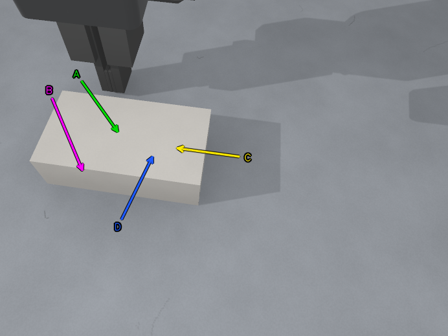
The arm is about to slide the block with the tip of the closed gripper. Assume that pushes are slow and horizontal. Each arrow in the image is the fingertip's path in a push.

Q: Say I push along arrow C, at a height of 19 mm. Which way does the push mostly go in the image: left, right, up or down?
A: left

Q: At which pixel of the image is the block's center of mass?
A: (128, 146)

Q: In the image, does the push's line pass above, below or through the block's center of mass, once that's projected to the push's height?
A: Through it

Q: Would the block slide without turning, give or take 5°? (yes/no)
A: yes
